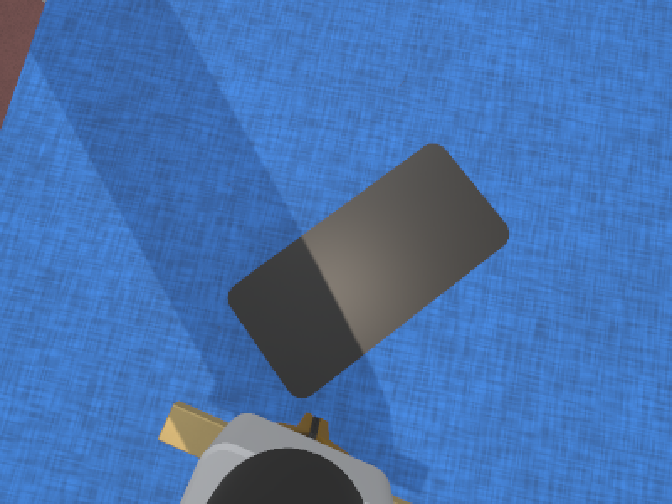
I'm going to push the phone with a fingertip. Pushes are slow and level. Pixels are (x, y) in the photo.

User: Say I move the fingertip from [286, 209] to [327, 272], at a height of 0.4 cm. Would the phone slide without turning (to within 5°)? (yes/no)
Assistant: no
